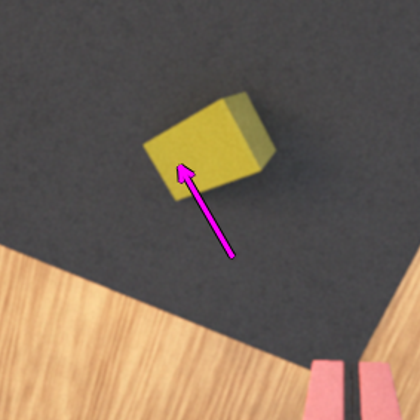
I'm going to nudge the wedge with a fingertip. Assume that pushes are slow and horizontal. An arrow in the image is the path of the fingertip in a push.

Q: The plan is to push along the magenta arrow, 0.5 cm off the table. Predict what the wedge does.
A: It slides, and turns clockwise by about 40° (seen from above).
